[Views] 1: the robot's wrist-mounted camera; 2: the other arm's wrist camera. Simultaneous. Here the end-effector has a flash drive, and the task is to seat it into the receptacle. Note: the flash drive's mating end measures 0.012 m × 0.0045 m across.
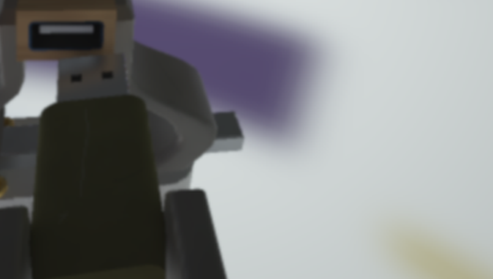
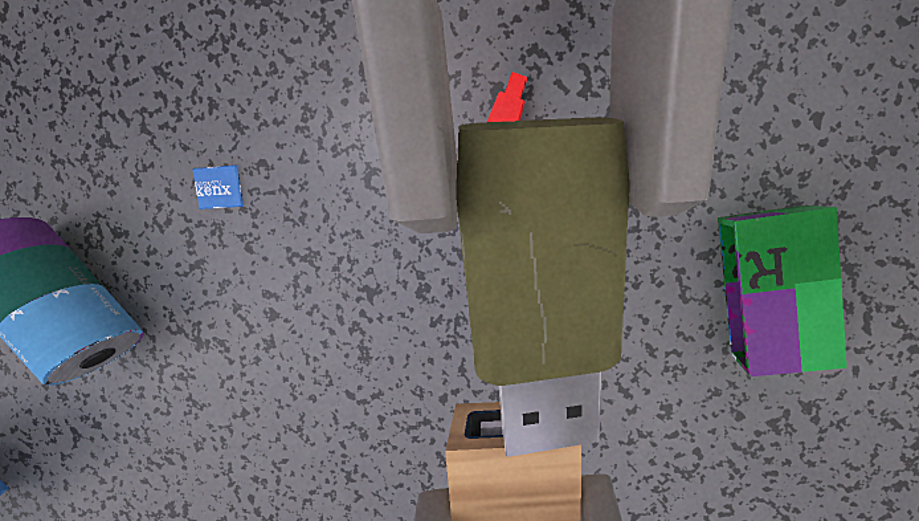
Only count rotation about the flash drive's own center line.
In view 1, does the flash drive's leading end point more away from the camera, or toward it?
away
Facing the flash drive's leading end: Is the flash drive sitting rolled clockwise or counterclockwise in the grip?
clockwise
